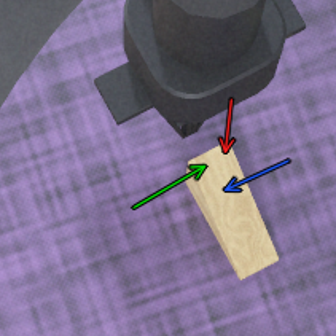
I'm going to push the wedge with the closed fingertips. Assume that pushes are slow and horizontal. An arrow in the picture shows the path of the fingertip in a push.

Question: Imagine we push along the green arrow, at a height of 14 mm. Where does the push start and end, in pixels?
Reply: From [133, 207] to [204, 166]

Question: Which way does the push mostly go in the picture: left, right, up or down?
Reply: right

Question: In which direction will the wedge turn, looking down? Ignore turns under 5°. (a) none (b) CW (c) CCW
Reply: b
